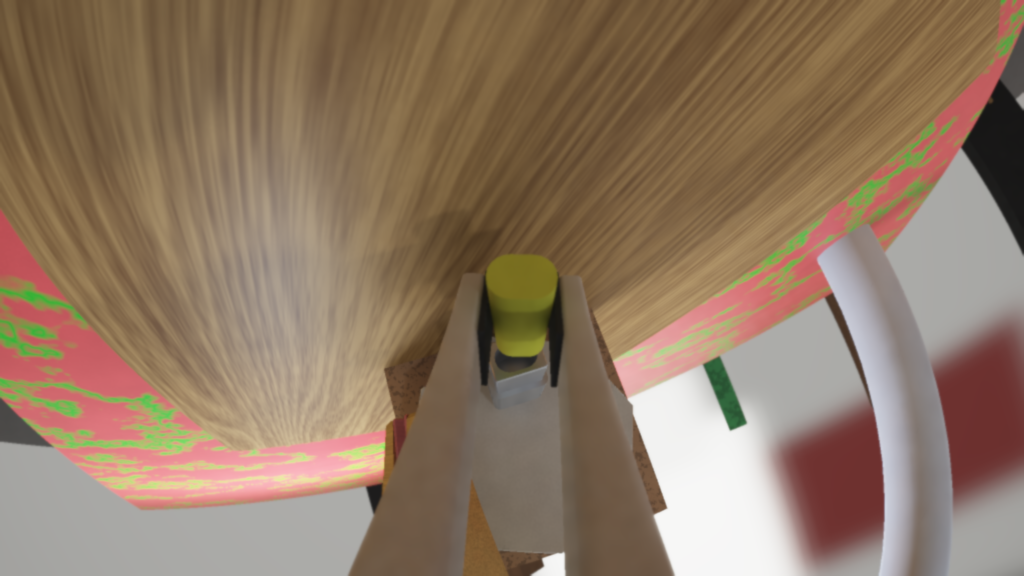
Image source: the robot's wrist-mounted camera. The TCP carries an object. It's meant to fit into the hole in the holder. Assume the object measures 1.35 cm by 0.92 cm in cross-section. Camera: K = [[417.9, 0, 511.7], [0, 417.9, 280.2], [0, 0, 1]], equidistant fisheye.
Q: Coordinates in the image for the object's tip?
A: (520, 340)
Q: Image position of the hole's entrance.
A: (516, 355)
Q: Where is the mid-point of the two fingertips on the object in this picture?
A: (521, 299)
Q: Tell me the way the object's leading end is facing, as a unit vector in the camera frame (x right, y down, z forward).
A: [0.01, 0.42, 0.91]
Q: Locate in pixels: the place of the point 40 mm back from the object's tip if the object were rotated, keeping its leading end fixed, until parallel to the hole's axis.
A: (526, 279)
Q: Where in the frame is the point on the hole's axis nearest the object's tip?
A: (517, 341)
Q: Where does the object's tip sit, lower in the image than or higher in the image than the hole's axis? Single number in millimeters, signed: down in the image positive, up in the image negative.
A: 0
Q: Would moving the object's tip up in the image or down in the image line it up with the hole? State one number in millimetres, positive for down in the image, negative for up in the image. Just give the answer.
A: 0
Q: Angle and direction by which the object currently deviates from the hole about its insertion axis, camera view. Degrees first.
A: 19.5° clockwise
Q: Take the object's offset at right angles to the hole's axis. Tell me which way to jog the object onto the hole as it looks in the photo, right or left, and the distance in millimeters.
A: Left, 1 millimeter
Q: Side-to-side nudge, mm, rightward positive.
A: -1 mm
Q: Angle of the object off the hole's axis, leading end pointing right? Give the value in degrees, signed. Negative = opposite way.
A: 1.4
